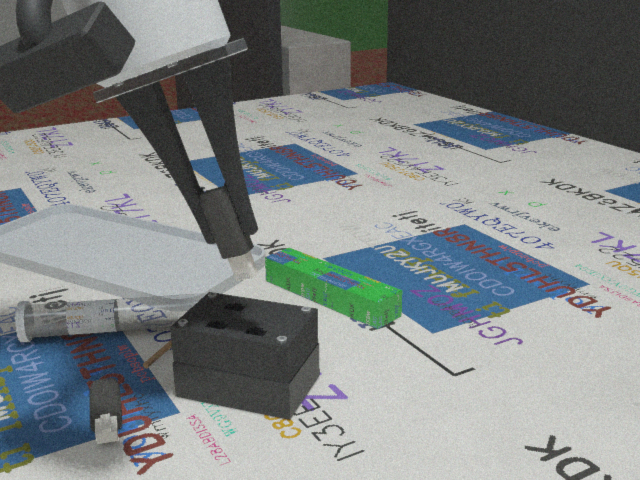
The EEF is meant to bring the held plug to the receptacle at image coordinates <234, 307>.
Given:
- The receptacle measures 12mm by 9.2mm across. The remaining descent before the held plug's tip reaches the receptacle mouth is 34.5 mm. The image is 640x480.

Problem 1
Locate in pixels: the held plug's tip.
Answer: x=247, y=277

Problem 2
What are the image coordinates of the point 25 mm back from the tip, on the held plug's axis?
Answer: x=231, y=236

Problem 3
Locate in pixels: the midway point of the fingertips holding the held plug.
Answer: x=233, y=238

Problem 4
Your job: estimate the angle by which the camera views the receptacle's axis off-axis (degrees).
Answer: 63

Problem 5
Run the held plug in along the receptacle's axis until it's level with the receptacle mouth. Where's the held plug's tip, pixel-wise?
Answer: x=250, y=331

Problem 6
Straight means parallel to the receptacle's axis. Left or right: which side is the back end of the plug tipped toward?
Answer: Left

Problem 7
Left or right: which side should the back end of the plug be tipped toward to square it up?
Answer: Right

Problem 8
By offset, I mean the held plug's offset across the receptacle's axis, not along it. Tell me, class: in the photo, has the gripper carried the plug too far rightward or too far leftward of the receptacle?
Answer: It has carried it too far rightward.

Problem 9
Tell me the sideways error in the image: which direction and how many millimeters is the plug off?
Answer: Right, 8.5 mm

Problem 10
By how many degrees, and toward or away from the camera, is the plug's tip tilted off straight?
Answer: 9 degrees, toward the camera.

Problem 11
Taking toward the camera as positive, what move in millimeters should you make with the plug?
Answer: -32.3 mm

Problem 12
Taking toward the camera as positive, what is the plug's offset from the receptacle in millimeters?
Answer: 32.3 mm
